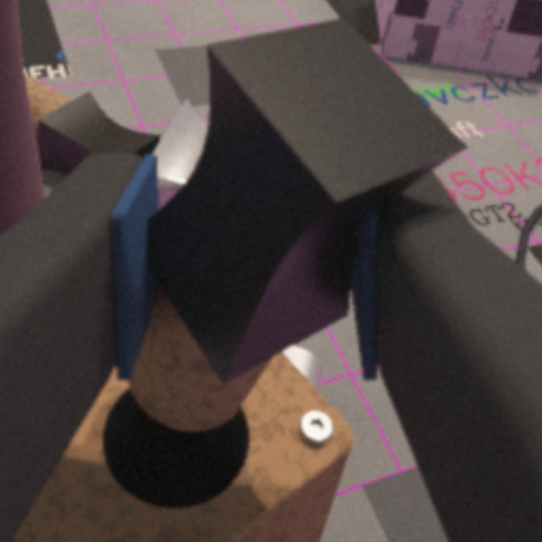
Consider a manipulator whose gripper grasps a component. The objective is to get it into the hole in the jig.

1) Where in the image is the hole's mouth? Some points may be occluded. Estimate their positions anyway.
(177, 434)

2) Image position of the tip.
(186, 369)

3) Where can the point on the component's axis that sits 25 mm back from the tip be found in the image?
(240, 273)

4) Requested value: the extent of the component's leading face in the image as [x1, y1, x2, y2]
[126, 315, 244, 430]

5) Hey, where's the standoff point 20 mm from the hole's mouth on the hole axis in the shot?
(189, 351)

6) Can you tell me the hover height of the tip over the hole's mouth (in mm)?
9

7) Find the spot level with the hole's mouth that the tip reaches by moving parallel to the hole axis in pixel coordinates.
(181, 405)

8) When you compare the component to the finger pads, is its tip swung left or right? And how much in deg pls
22° left

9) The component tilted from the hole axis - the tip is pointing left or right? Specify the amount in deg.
13° left

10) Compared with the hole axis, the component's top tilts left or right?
Right

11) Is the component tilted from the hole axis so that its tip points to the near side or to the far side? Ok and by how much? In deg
4° to the far side

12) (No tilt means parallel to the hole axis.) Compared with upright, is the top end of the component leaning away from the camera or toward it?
toward

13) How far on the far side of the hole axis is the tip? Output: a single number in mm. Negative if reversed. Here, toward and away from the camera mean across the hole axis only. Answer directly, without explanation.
5

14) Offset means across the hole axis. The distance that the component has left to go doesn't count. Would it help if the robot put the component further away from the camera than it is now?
No

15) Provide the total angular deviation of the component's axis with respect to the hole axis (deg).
13
